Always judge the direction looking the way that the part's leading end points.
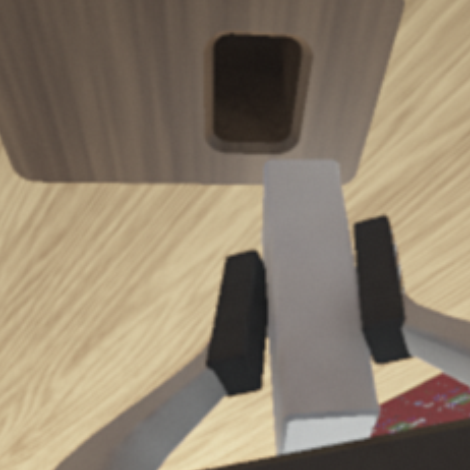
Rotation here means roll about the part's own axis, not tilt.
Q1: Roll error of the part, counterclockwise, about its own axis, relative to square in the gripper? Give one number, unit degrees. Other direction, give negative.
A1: -22
